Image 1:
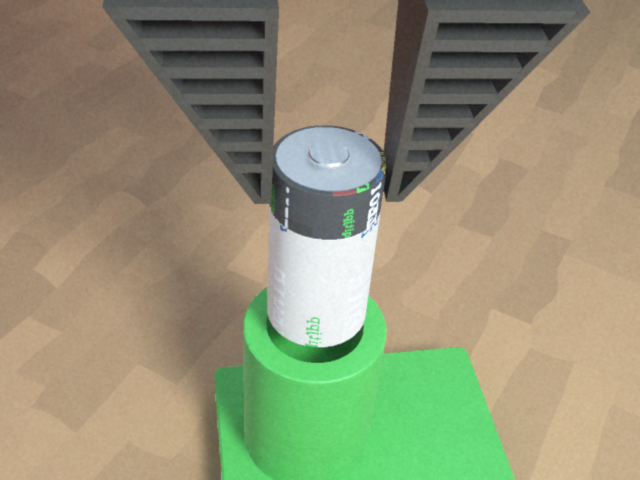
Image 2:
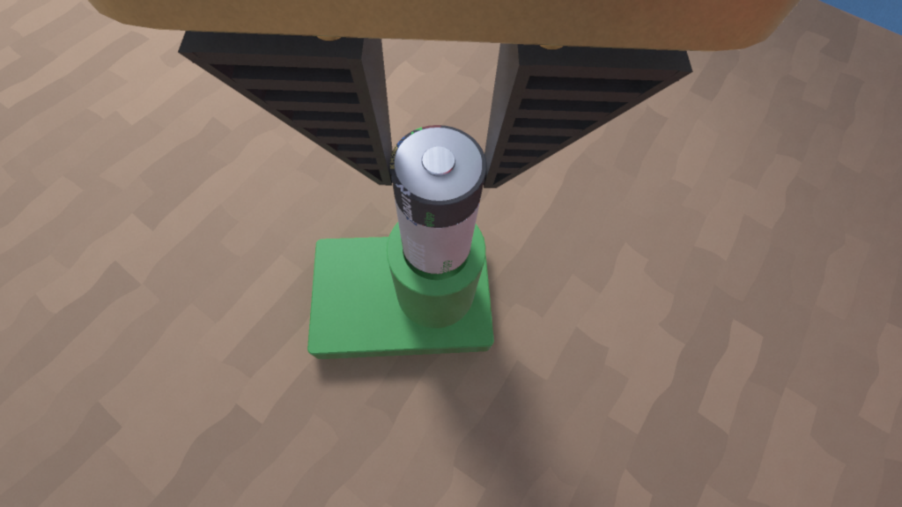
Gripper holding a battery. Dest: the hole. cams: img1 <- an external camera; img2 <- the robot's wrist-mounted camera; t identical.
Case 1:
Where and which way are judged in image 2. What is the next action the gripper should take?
It's lined up and straight, so push it straight in.
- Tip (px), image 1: [316, 309]
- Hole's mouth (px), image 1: [315, 324]
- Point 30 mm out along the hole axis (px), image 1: [321, 243]
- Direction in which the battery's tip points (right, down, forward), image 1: [-0.06, 0.73, 0.68]
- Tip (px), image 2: [436, 241]
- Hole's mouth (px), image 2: [436, 248]
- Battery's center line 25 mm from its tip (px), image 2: [437, 208]
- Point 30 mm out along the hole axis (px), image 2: [437, 210]
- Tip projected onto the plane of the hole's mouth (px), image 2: [436, 248]
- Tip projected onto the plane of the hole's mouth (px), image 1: [315, 324]
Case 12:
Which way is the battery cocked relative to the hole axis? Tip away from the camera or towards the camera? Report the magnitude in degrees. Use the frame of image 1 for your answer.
0°
